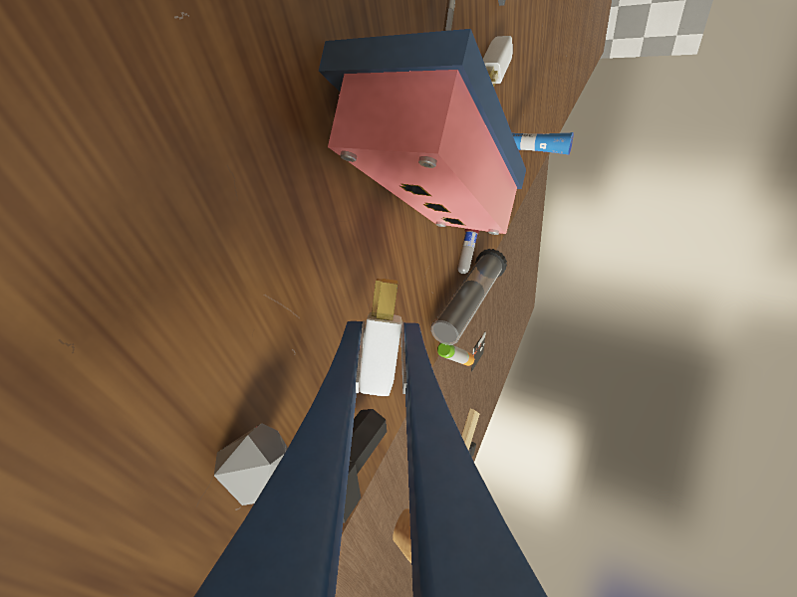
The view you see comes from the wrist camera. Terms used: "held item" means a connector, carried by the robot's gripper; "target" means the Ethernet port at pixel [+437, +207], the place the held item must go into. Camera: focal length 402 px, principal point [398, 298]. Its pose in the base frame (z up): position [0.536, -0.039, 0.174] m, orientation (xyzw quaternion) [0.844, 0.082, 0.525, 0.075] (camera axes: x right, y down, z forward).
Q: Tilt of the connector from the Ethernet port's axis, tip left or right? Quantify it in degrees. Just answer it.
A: 5° left
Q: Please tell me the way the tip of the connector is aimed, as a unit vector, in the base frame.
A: [-0.14, 0.99, -0.02]
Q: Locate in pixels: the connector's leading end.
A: [389, 280]
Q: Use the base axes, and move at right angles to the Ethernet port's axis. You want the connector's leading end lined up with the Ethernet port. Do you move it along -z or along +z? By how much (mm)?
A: 2.2 mm -z
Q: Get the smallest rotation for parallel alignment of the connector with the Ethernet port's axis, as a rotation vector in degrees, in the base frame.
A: [1, 0, -9]
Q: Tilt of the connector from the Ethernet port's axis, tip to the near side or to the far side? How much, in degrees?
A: 8° to the near side
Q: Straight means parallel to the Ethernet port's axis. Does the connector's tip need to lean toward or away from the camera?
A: It needs to lean away from the camera.
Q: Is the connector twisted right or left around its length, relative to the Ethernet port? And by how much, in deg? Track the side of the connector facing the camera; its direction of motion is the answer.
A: 28° right
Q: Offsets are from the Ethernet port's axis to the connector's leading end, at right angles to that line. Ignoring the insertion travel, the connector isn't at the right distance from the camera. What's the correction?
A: Move it farther from the camera.
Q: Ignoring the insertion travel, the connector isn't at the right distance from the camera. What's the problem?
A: It's too close to the camera.
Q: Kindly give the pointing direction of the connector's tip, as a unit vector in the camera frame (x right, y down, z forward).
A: [0.14, -0.98, -0.16]
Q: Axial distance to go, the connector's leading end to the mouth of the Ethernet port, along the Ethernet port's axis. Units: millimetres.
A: 40.4 mm
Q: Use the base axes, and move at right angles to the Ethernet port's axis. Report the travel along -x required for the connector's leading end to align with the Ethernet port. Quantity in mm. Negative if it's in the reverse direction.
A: -35.9
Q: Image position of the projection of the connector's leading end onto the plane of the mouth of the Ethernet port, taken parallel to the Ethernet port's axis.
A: [412, 183]
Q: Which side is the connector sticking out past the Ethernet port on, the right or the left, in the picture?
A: left
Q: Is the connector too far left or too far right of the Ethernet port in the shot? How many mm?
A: Left, 13.3 mm
